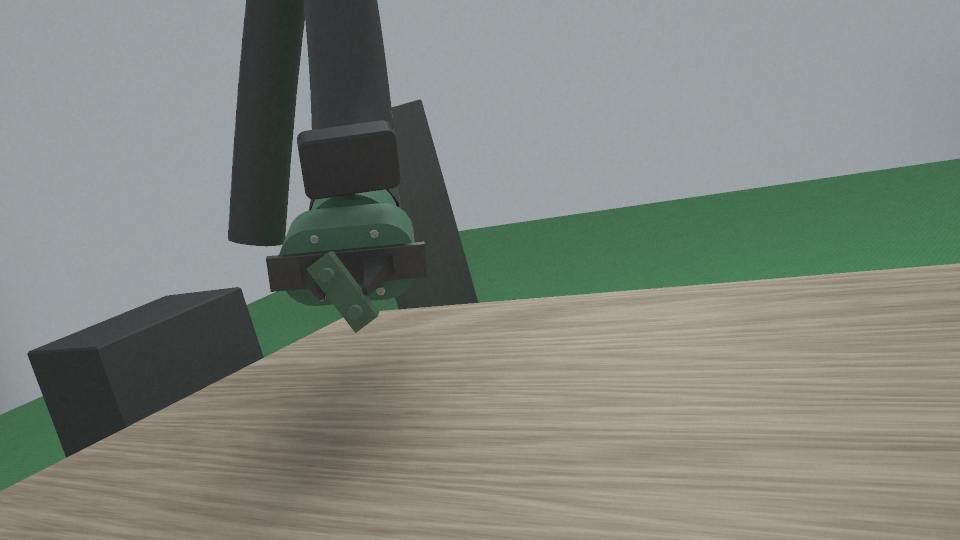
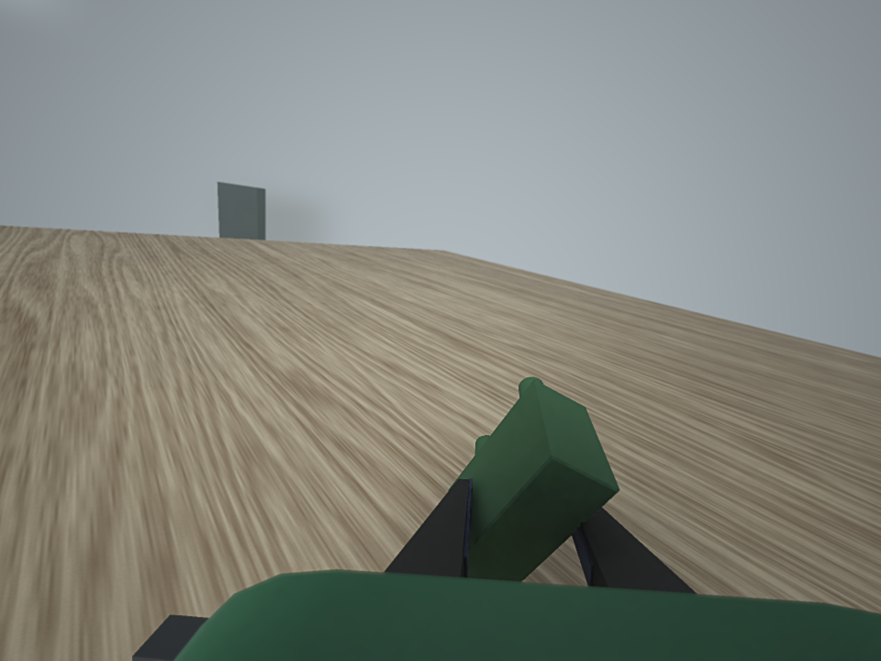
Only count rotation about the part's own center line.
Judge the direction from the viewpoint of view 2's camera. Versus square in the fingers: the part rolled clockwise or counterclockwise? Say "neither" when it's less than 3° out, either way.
Clockwise

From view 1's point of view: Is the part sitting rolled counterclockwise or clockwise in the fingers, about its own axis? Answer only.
Counterclockwise

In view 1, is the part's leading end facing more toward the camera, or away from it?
Toward

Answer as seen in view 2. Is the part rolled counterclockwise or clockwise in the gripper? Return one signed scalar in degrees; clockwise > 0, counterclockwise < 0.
32
